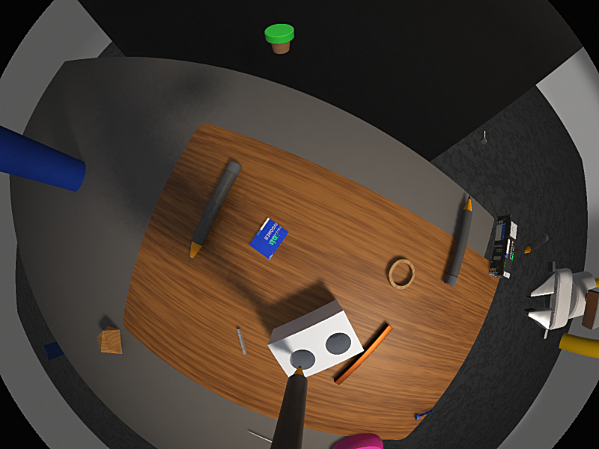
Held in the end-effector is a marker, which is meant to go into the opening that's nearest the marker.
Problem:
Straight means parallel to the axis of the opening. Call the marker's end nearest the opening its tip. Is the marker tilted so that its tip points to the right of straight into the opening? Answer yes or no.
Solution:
yes

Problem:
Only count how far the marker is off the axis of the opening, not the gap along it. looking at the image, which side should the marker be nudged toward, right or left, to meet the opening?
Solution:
right
